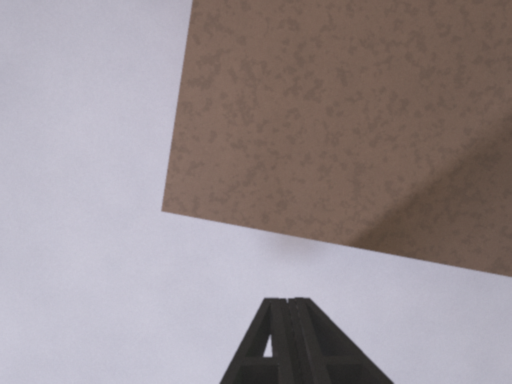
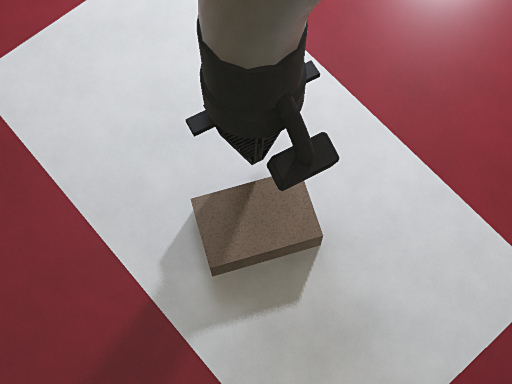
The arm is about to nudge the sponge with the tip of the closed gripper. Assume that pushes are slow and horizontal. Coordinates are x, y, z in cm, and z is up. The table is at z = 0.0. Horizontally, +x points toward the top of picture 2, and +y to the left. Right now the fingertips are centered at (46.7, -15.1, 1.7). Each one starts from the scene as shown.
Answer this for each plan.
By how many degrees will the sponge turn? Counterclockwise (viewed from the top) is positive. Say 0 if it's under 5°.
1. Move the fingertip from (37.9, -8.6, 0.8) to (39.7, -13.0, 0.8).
0
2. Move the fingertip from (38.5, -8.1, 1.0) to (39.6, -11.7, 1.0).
0
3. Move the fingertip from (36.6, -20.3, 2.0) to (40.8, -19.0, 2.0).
22
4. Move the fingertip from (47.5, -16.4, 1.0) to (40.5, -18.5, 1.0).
-37
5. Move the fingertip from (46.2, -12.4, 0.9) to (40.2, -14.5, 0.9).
16
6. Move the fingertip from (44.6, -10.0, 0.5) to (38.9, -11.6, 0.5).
34
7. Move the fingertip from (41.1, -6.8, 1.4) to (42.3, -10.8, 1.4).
-10
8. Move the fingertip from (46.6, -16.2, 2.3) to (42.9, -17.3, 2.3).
-15
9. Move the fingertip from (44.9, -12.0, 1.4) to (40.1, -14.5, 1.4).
18
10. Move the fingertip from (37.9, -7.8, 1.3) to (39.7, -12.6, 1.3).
0
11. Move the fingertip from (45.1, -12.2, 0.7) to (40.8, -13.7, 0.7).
18
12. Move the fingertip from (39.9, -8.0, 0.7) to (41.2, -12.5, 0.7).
-8
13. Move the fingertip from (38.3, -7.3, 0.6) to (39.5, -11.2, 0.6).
0
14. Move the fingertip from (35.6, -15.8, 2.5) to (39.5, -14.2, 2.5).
-13
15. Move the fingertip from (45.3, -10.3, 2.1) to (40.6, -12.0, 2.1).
21
